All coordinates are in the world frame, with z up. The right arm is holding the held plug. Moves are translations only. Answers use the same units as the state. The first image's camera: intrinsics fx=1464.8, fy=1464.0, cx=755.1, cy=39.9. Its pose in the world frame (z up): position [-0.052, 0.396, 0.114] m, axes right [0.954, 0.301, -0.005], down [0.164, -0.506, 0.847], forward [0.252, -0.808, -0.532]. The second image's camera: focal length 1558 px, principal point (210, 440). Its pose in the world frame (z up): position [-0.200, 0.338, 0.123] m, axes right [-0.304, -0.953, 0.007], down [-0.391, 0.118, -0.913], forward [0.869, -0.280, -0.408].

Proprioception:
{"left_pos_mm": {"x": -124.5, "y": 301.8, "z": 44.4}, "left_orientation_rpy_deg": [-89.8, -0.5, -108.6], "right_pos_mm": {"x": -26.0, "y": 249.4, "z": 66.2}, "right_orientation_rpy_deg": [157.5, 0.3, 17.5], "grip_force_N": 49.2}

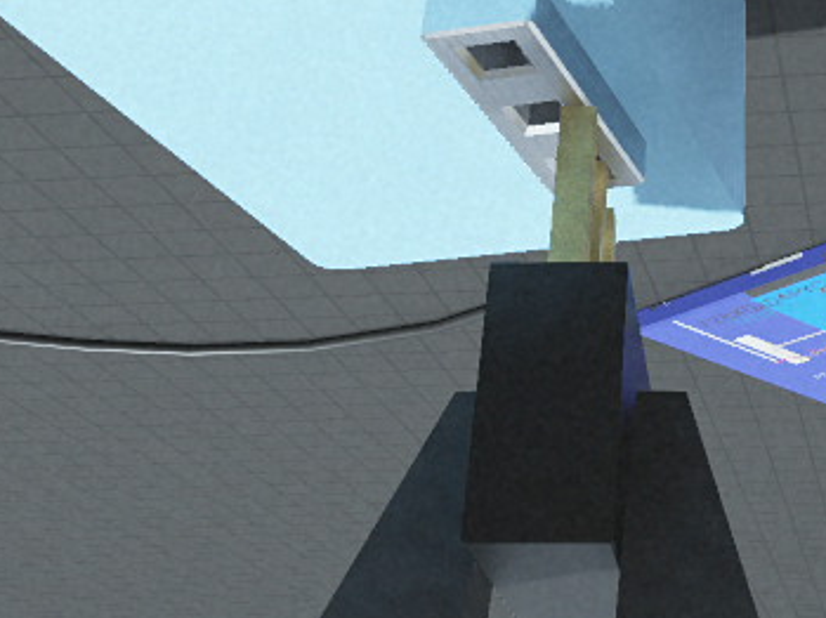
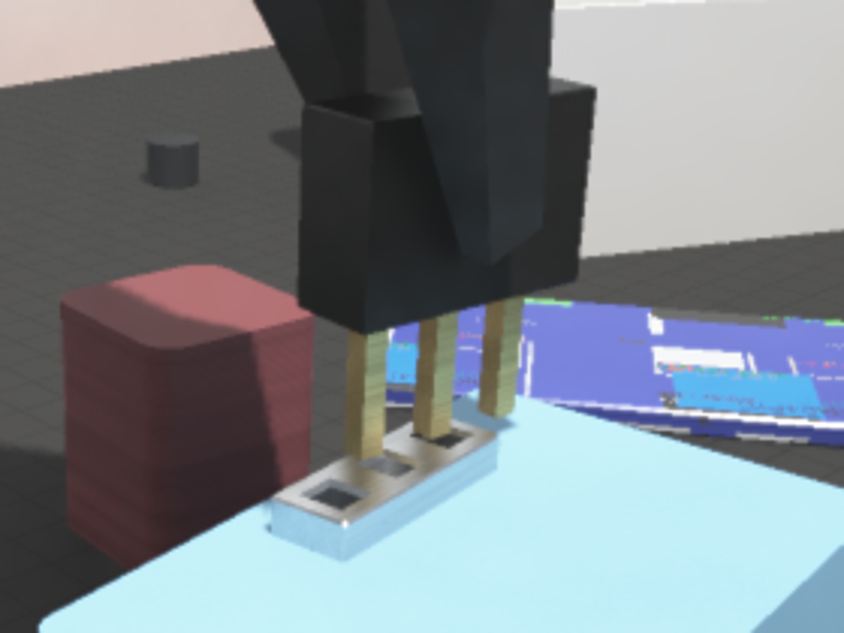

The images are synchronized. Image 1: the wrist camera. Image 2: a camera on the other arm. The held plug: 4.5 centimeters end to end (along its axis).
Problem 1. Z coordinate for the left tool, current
44.4 mm
